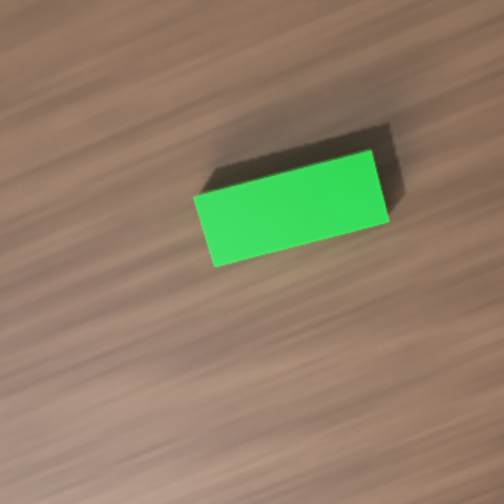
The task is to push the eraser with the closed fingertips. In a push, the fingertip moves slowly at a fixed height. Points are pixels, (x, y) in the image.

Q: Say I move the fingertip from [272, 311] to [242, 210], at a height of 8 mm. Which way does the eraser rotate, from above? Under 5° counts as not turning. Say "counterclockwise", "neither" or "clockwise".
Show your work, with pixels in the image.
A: In the image, it goes mostly up.
The center of mass is at [293, 207].
The push's line passes left of the center of mass.
Pushing up, left of the center of mass, turns it clockwise.
Answer: clockwise
